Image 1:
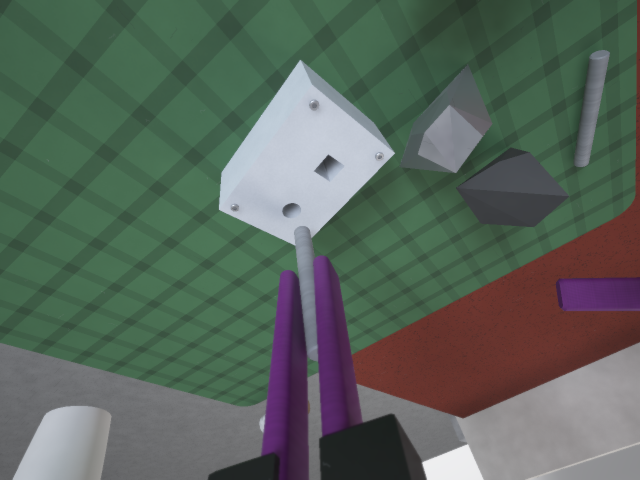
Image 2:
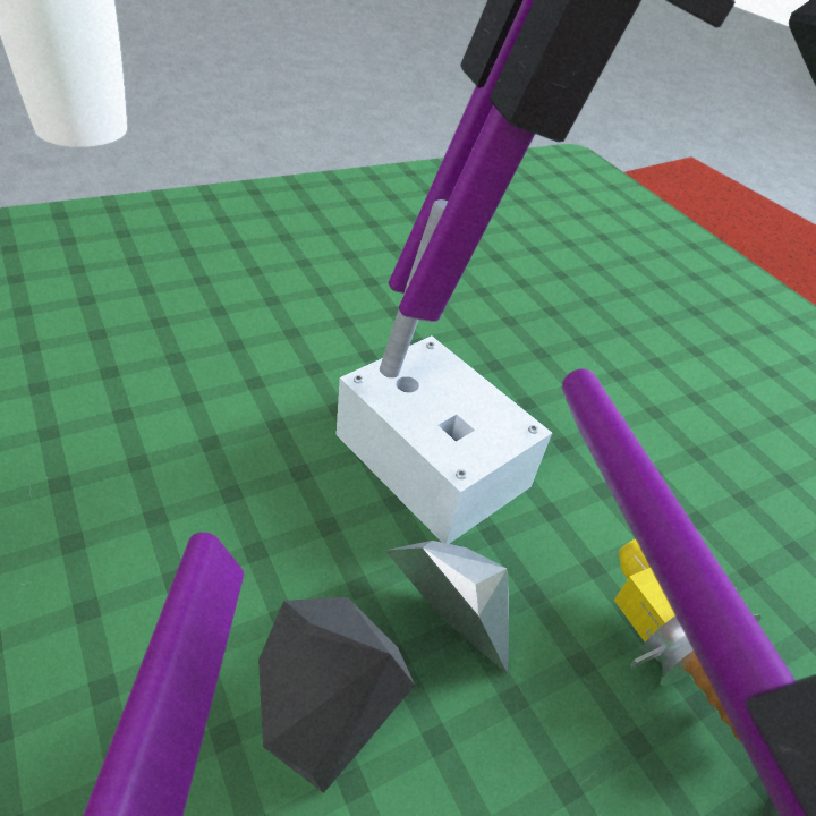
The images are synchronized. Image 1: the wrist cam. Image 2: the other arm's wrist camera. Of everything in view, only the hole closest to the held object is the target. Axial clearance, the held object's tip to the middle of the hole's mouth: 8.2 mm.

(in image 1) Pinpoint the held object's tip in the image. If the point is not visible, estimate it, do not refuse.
[302, 232]

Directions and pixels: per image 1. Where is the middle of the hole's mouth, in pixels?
[291, 210]

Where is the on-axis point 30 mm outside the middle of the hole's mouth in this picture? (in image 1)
[299, 251]

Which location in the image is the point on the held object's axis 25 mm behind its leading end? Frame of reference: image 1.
[306, 262]

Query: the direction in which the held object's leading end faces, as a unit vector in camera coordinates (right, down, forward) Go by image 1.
[-0.12, -0.56, 0.82]

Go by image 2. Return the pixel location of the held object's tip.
[388, 372]

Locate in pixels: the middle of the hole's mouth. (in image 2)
[407, 384]

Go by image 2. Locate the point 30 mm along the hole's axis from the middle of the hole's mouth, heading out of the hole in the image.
[416, 327]

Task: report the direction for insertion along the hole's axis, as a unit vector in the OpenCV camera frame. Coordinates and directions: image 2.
[-0.12, 0.71, 0.70]

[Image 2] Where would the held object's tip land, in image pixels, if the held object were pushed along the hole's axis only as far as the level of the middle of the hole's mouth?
[386, 387]

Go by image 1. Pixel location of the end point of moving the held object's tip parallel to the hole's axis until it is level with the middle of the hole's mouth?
[300, 221]

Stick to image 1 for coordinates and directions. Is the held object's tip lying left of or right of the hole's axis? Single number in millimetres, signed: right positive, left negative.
3.1

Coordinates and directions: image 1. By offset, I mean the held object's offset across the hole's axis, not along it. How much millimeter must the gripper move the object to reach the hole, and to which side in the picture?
3.1 mm to the left

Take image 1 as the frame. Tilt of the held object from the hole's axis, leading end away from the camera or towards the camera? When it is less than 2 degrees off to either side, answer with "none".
Away

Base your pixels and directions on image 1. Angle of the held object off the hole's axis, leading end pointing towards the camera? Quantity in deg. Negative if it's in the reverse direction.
-8.9

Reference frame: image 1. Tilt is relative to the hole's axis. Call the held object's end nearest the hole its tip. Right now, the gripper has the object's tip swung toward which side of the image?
Right

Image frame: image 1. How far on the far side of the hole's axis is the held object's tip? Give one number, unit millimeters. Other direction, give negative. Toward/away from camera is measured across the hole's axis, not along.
8.3

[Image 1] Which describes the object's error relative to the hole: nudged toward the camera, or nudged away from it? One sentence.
It's nudged away from the camera.

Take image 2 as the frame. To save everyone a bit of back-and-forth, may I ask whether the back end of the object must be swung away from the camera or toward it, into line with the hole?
Toward

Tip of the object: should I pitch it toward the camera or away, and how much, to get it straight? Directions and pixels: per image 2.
Away, 2.3°
